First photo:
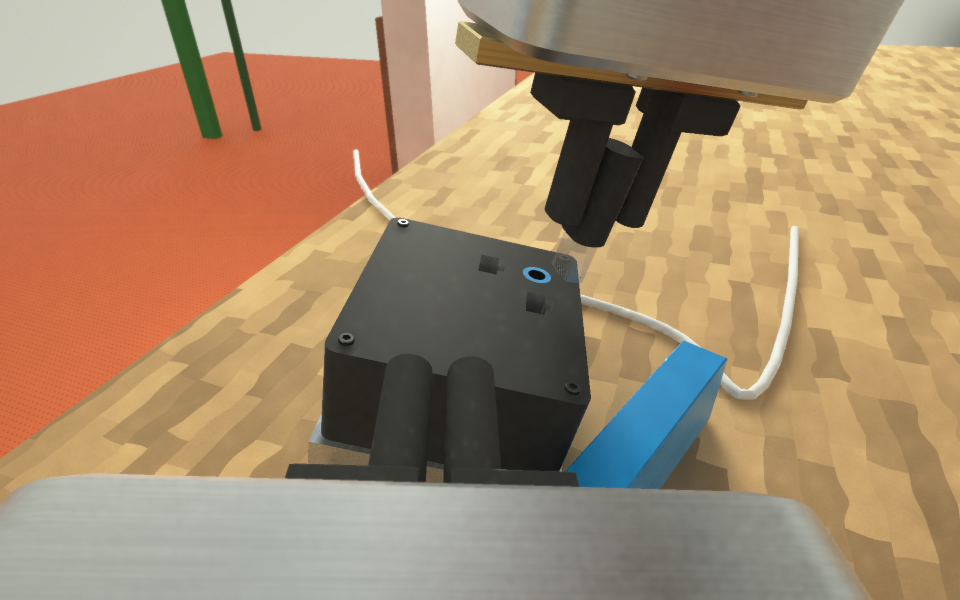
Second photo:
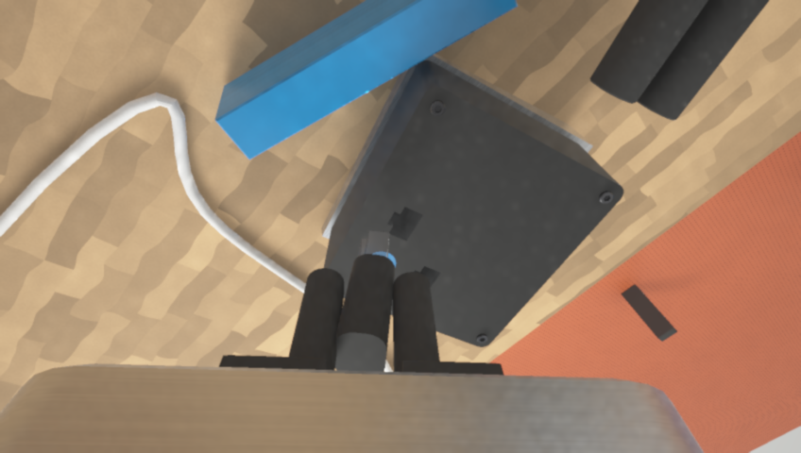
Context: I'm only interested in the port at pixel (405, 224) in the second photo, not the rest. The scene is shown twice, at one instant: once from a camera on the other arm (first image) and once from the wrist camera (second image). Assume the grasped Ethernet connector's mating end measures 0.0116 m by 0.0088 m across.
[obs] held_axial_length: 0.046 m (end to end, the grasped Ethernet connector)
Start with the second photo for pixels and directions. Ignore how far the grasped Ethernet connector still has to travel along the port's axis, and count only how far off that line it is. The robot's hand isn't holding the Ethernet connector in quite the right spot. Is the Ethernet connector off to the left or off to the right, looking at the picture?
It's off to the left.
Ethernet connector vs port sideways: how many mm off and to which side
9.3 mm, left
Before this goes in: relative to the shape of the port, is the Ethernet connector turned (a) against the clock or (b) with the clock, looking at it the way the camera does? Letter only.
a
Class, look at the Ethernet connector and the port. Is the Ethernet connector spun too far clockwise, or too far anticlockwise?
anticlockwise
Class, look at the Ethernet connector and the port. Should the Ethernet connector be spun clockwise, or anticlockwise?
clockwise
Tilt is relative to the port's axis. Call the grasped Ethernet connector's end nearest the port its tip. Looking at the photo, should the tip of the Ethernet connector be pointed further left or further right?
It should be pointed further left.
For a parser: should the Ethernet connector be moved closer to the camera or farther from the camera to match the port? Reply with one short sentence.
It should be moved closer to the camera.
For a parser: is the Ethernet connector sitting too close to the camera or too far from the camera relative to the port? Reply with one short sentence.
It is too far from the camera.
